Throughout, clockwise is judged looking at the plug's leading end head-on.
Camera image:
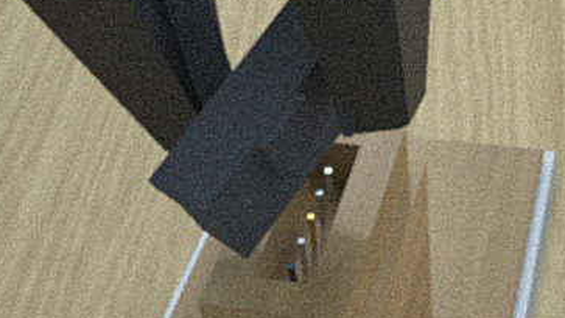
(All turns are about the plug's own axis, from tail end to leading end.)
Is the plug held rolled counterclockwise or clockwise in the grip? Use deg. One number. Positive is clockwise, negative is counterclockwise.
-32
